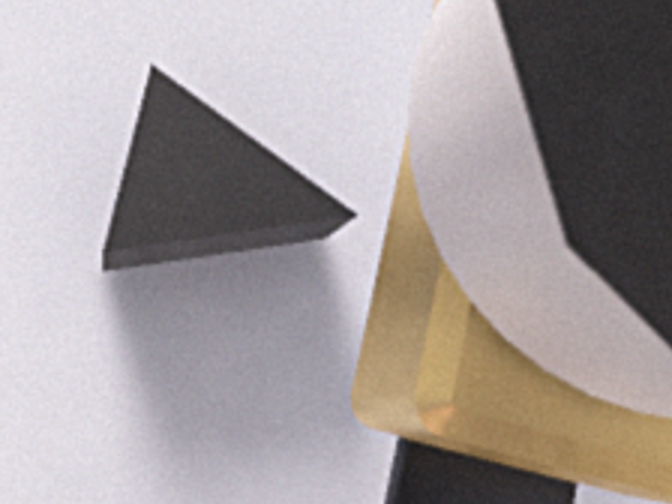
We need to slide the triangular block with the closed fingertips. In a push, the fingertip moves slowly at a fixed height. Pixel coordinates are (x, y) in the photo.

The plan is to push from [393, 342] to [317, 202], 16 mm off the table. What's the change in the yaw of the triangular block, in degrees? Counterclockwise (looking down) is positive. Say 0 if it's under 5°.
30
